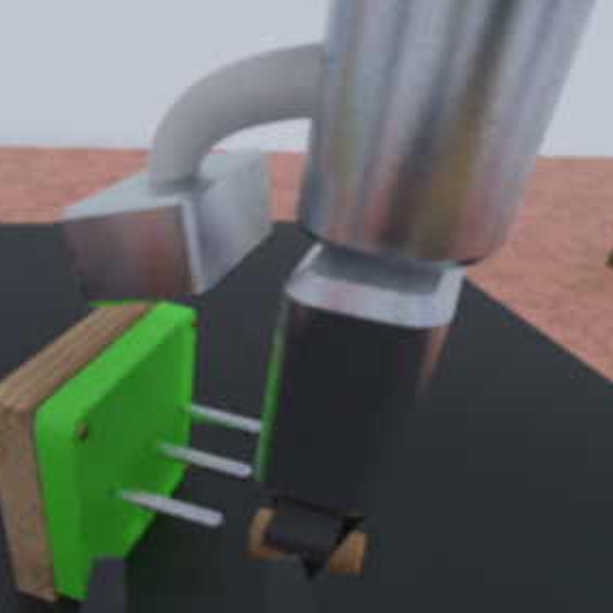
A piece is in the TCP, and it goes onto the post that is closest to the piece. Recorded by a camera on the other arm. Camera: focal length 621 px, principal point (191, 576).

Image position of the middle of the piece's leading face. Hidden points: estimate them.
(255, 531)
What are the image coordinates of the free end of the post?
(222, 523)
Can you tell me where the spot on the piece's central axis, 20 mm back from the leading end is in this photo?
(307, 543)
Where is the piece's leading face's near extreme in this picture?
(250, 530)
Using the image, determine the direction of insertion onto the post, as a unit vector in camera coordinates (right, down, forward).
[-0.93, -0.30, 0.22]
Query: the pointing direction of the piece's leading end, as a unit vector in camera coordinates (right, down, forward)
[-0.93, -0.24, 0.29]
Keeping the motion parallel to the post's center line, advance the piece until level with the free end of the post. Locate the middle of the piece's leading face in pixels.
(226, 522)
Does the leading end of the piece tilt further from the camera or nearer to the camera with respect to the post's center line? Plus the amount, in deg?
further, 4 degrees
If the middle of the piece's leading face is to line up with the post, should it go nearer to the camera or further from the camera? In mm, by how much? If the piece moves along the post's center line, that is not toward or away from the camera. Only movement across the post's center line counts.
Hard to tell from this view: somewhere between 14.0 mm nearer and 3.0 mm further. I'd look again from closer, or from another side.
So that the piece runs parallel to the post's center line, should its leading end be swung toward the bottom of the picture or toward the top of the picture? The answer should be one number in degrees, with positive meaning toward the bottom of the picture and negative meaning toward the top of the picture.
-4
